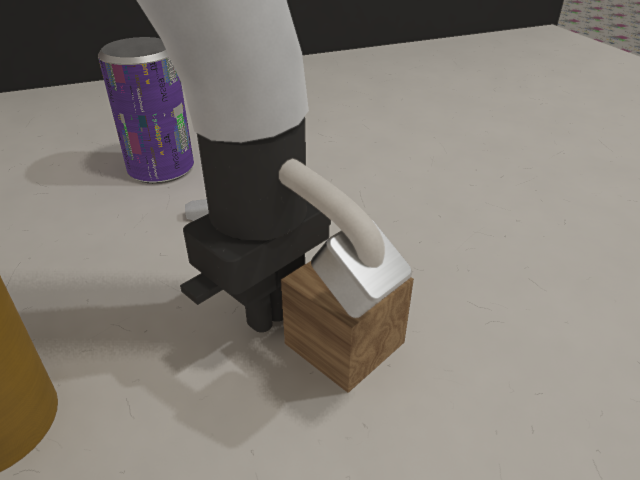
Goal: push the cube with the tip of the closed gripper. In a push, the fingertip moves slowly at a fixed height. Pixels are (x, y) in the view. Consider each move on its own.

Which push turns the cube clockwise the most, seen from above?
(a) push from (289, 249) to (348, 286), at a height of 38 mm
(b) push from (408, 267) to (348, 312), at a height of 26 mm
(a)
